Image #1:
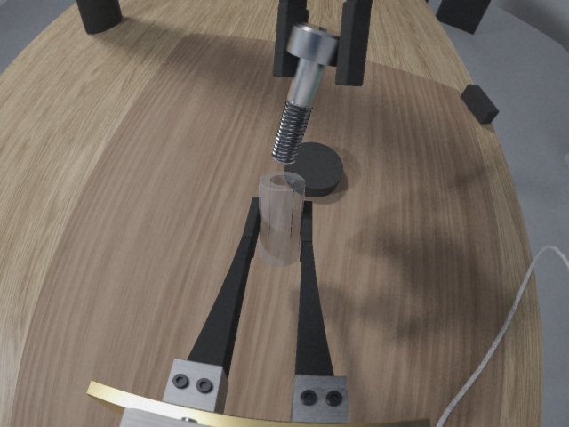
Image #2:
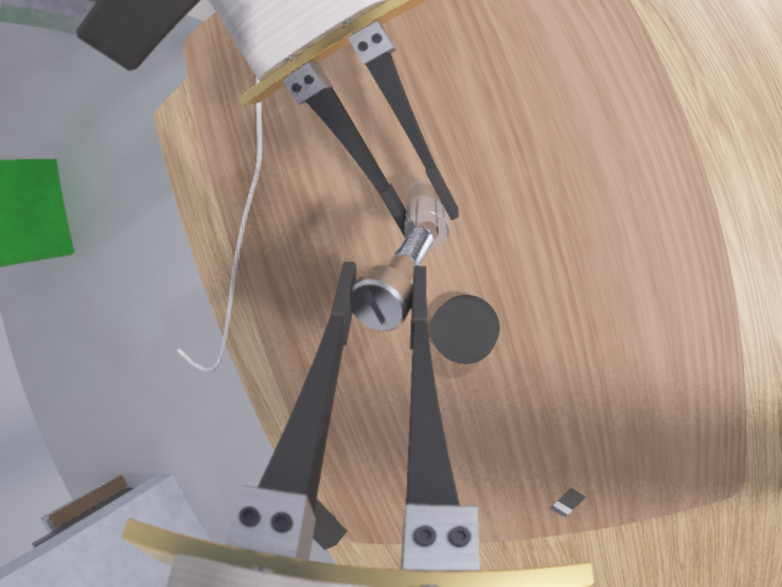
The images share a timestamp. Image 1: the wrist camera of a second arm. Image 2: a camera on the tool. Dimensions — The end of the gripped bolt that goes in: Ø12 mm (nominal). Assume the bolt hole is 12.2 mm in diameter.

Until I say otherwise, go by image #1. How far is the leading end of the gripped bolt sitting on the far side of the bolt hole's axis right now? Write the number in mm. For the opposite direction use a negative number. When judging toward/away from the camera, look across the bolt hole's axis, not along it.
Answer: -5.4
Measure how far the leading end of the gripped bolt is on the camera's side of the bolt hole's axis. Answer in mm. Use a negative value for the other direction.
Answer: +5.4
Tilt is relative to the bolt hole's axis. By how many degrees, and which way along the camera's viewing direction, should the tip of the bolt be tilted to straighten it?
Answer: 11° toward the camera
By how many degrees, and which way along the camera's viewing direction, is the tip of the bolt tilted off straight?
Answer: 11° away from the camera
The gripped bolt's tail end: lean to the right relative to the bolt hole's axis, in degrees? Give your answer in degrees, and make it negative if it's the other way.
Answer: +12
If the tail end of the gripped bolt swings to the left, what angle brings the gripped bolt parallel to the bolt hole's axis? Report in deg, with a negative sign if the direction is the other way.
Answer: +12
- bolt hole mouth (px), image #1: (282, 180)
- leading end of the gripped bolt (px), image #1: (283, 157)
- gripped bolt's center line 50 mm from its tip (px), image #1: (315, 54)
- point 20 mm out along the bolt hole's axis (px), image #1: (284, 141)
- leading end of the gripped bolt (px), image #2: (421, 237)
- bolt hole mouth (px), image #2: (426, 231)
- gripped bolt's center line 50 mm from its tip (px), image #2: (385, 292)
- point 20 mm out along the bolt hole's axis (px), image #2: (427, 252)
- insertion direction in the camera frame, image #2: [0.06, -0.60, 0.80]
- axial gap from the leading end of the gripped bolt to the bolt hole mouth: 13.9 mm
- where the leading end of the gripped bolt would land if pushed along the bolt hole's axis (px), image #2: (421, 223)
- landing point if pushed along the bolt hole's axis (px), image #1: (282, 184)
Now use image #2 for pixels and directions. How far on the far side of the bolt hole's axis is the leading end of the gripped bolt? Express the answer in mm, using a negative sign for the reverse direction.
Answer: -4.7
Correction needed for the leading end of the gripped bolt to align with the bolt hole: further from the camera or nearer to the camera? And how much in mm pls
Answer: further, 4.7 mm
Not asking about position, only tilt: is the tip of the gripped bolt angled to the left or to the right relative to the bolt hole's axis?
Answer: right
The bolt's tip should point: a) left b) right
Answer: a
